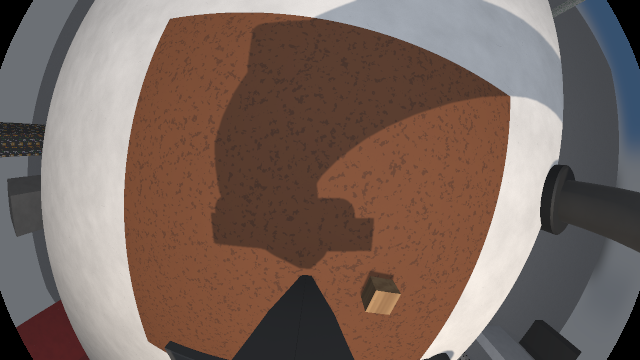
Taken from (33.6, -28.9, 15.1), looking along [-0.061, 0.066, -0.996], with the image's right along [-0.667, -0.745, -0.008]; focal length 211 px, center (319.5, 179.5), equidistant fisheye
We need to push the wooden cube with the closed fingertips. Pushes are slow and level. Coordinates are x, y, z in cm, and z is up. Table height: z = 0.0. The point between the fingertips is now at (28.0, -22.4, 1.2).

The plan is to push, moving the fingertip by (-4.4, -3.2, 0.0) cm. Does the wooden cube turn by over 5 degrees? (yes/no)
yes

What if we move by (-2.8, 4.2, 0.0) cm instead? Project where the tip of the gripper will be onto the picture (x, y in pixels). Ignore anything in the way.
(293, 322)
